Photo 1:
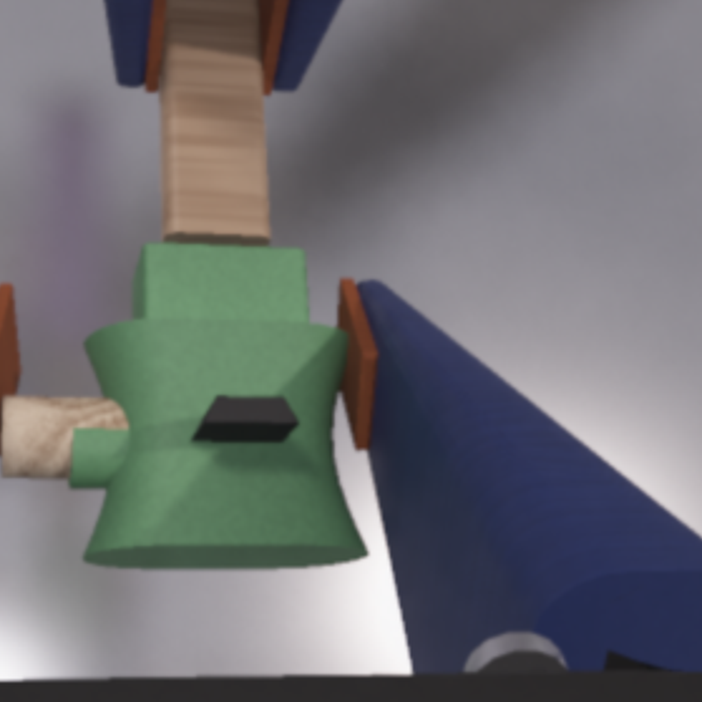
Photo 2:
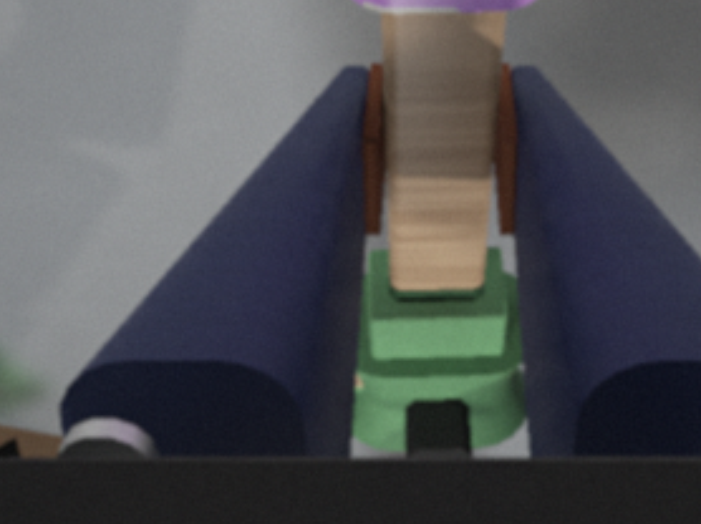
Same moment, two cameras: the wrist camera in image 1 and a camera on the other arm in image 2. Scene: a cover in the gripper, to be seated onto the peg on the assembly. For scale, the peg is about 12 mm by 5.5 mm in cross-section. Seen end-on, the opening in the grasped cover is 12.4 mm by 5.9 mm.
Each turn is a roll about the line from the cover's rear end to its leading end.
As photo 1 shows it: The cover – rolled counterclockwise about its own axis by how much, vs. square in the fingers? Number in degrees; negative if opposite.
-9

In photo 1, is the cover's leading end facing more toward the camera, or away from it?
away
